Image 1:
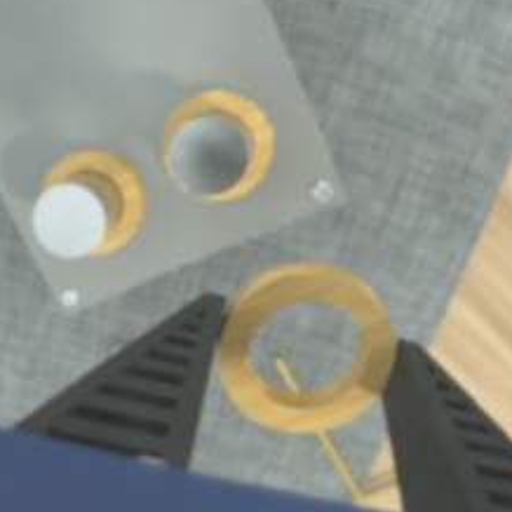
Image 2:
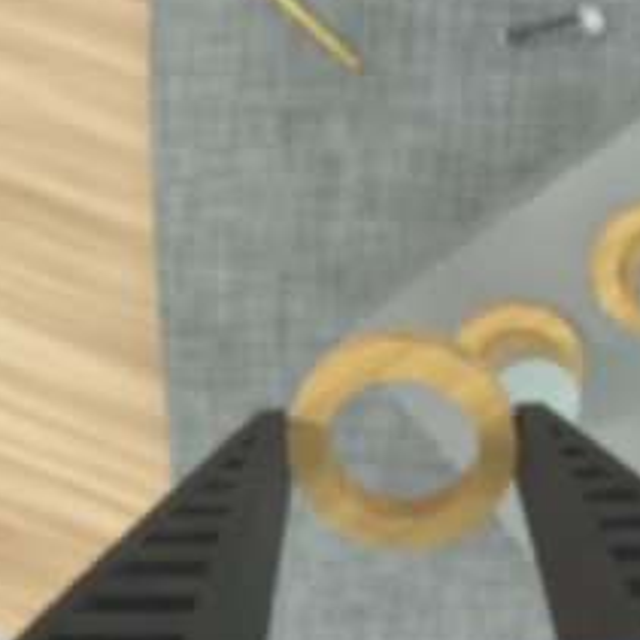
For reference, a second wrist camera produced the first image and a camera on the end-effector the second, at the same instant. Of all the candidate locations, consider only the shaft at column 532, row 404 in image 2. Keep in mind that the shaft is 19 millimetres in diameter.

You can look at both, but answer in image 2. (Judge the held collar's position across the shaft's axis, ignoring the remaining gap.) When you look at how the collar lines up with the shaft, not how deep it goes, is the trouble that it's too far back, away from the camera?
No
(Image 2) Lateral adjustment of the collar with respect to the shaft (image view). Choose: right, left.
Right
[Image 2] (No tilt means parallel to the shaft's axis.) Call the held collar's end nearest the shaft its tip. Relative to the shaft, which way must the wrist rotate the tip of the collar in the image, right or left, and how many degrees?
Left, 5.9 degrees
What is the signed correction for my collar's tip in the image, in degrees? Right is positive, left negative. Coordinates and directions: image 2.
-5.9°
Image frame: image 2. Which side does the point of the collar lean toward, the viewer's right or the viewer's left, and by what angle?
The viewer's right, 5.9°
